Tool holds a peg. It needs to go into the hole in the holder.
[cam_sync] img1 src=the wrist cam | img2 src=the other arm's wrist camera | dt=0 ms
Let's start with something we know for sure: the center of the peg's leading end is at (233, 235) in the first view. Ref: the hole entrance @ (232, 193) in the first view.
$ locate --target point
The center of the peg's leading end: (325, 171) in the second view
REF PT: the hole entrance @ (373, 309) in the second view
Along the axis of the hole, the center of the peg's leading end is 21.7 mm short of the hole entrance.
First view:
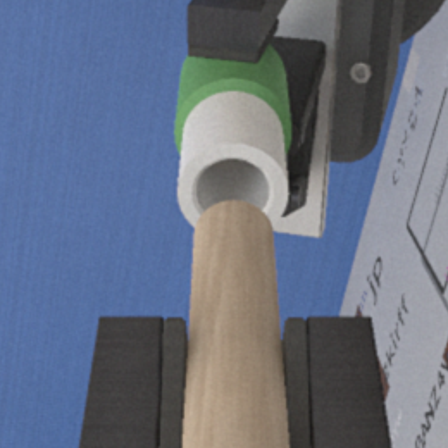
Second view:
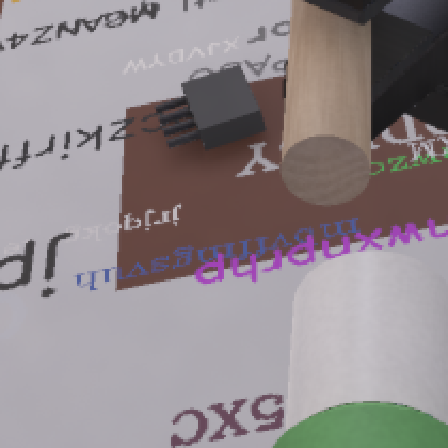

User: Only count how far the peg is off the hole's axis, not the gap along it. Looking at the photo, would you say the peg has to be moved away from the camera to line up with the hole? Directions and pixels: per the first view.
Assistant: Yes
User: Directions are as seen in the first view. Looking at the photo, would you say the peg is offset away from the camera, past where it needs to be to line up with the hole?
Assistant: No
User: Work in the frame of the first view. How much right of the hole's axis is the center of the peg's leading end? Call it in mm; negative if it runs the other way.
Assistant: 0
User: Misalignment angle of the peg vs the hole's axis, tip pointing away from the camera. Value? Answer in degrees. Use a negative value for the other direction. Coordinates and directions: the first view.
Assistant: +1
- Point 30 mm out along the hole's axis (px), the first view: (232, 307)
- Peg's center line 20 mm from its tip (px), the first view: (234, 323)
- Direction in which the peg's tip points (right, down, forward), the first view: [0.00, -0.53, 0.85]
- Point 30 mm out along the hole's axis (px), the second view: (376, 125)
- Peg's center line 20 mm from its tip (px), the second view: (329, 65)
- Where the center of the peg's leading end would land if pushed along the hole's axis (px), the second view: (319, 308)
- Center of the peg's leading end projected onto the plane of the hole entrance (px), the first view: (233, 159)
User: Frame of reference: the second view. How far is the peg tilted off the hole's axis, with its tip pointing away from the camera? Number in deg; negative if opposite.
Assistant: 0
